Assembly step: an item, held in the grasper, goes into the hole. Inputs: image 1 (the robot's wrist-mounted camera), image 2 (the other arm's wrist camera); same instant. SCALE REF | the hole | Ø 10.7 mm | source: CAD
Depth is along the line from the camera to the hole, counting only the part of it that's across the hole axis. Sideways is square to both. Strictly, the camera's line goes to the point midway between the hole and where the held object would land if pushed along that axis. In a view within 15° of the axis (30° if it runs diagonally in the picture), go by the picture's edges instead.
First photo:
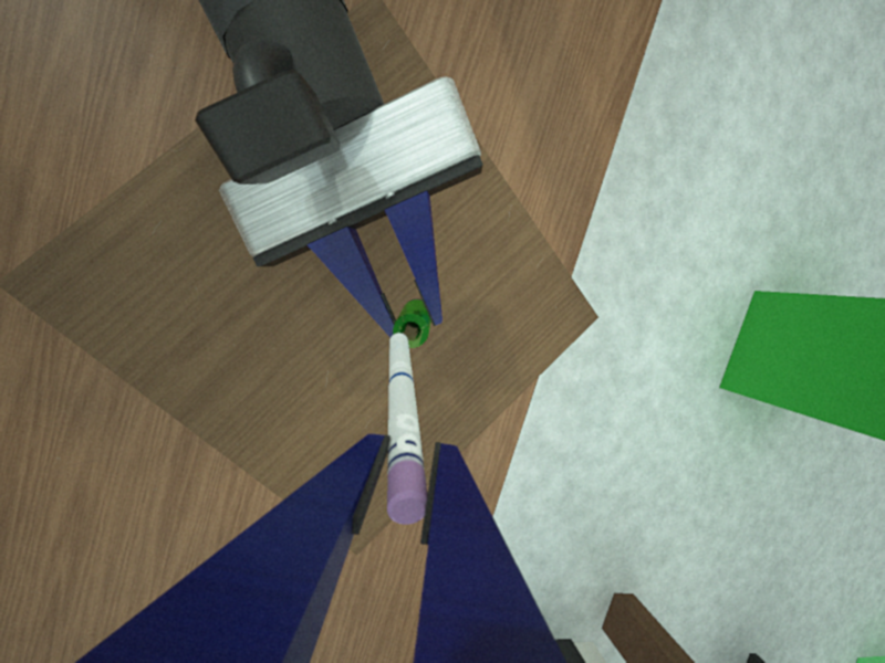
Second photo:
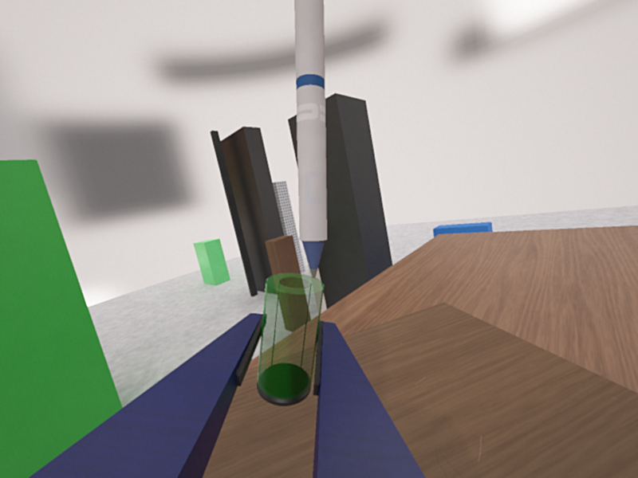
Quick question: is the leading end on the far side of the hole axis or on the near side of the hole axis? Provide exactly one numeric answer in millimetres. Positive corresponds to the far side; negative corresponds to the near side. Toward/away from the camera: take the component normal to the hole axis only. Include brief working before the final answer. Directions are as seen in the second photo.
The second photo: leading end at [313, 277], hole at [295, 281]
The first photo: leading end at [398, 333], hole at [410, 331]
Let g be the gap along the axis, d the offset away from the second photo's camera, and s the offset to the right in the second photo
s ≈ 5.9 mm
In the second photo it looks 1.8 mm out along the axis: 0.94 g + 0.34 d - 0.01 s = 1.8
In the first photo it looks -5.6 mm across the axis (right is positive): 0.72 d - 0.69 s = -5.6
Solving: g = 2.7 mm, d = -2.1 mm
Final answer: -2.1
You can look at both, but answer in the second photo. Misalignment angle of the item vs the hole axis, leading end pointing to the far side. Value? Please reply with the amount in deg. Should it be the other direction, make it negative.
-5
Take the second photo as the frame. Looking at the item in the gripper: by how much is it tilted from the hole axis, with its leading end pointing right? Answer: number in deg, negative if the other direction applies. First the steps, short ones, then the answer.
Leading end at [313, 277]
50 mm back along its center line: [311, 119]
If it were straight, that would be at [333, 116]
The difference has a component of 21.6 px left
At about 3.31 px/mm, that's 21.6 / 3.31 = 6.5 mm
Its tail end leans asin(6.5 / 50) = 7° that way, so its leading end points right
Final answer: 7
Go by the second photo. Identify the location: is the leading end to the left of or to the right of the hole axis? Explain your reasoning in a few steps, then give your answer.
Leading end at [313, 277], hole at [295, 281]
Gap along the axis ≈ 2.8 mm
Pushed straight in, it lands at [312, 285]
Its miss has a component of 17.8 px right
Scale that way ≈ 3.03 px/mm
Offset = 17.8 / 3.03 = 5.9 mm
Final answer: right
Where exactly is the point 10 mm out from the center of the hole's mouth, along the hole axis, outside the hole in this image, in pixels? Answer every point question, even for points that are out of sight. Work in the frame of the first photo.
[408, 337]
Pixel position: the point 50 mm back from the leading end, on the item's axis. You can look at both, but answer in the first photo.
[400, 373]
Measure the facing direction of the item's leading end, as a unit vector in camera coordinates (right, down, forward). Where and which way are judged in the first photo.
[-0.15, -0.29, 0.94]
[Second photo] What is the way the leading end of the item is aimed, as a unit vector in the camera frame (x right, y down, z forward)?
[0.01, 1.00, 0.08]
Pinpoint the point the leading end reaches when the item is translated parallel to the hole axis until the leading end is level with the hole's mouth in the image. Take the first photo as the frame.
[399, 332]
